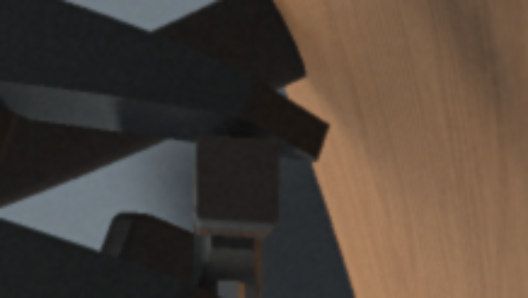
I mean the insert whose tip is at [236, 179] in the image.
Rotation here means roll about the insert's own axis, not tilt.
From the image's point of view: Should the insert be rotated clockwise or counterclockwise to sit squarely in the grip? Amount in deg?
19° clockwise

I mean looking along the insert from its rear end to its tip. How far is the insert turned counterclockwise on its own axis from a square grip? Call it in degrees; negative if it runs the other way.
-19

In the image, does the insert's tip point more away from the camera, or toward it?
toward

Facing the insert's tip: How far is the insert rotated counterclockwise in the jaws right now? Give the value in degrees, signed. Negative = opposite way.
+19
